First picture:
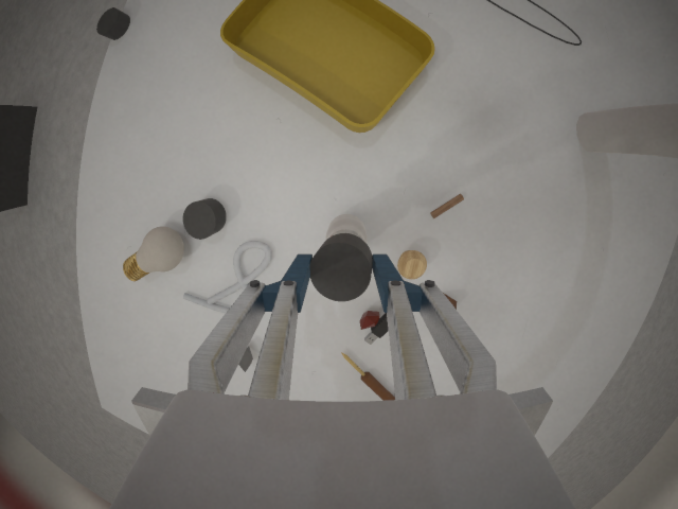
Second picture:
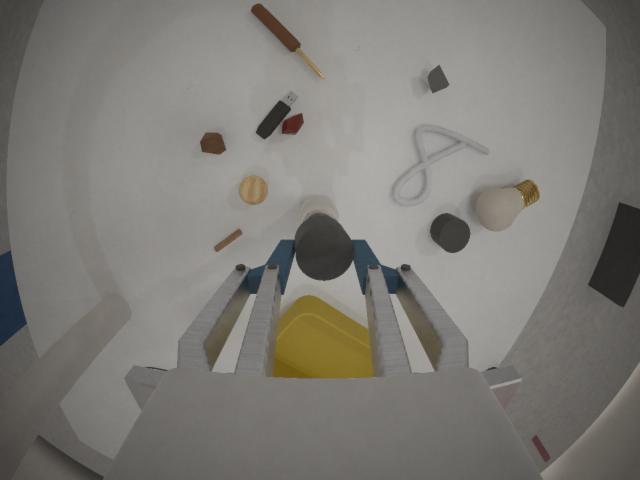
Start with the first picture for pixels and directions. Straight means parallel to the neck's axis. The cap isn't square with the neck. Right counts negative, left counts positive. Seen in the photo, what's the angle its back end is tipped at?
6°
